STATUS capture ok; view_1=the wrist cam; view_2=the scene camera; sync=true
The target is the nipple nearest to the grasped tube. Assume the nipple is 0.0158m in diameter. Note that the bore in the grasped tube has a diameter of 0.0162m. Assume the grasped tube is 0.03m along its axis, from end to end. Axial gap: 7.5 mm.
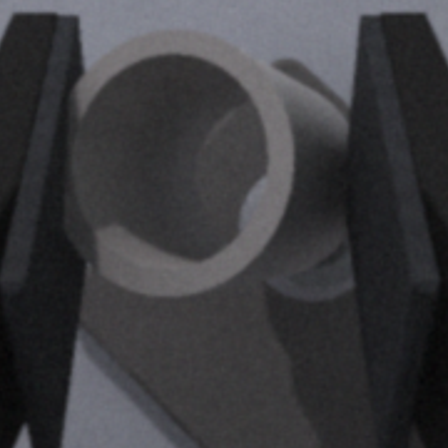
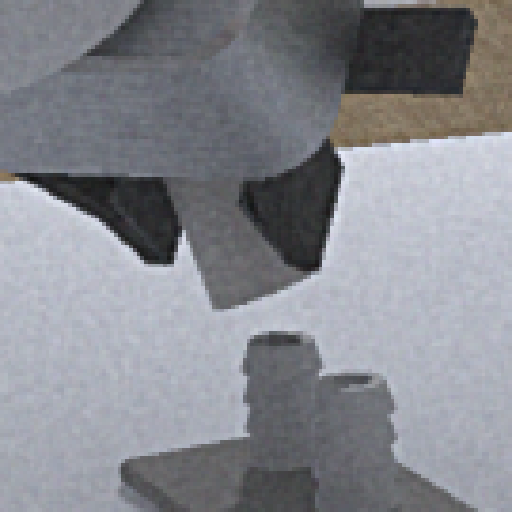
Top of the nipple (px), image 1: (316, 229)
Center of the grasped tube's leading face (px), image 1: (269, 175)
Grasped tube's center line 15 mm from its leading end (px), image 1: (225, 168)
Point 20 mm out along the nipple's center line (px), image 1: (339, 233)
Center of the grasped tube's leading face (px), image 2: (263, 292)
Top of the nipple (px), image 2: (280, 339)
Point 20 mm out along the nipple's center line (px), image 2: (273, 237)
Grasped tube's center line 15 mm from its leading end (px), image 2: (235, 218)
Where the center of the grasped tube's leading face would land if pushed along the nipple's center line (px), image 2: (265, 330)
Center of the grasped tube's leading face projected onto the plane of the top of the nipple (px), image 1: (265, 178)

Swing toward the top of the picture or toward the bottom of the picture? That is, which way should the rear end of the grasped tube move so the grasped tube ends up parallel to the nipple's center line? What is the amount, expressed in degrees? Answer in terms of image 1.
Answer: 1° down

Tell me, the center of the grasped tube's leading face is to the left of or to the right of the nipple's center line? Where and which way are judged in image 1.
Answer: Left

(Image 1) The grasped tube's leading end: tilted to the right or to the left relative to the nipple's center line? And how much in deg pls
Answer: 19° right

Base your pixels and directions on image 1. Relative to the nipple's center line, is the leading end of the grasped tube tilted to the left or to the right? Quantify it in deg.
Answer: 19° right

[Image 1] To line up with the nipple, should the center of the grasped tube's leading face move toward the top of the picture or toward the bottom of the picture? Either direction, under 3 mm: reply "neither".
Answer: Down

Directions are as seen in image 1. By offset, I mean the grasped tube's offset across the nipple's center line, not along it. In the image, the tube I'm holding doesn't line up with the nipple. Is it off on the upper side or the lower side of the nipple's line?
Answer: upper

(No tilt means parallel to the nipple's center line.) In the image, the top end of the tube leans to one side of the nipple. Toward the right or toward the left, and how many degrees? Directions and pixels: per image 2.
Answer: Toward the left, 17°

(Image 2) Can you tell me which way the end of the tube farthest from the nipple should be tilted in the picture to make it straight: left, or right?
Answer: Right
